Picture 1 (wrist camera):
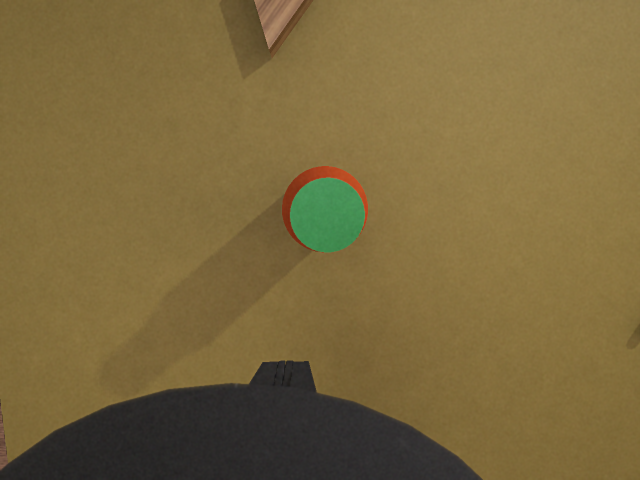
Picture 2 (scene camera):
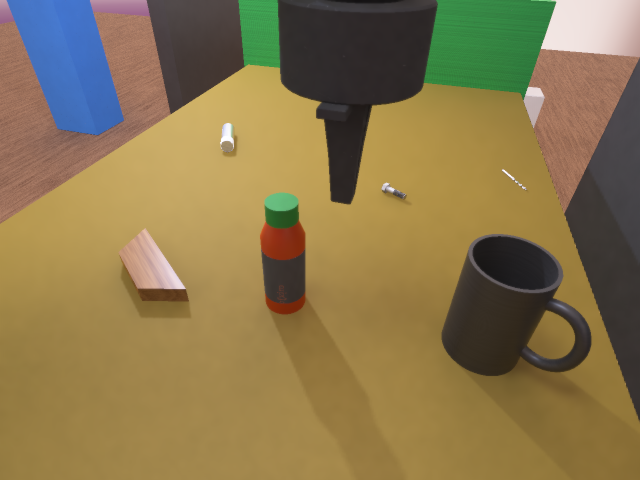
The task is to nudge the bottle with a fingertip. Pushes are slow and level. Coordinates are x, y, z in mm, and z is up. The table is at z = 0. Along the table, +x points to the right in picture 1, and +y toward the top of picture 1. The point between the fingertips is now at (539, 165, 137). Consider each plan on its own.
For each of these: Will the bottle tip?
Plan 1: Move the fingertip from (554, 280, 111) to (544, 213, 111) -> Yes
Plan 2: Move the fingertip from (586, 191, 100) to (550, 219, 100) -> Yes
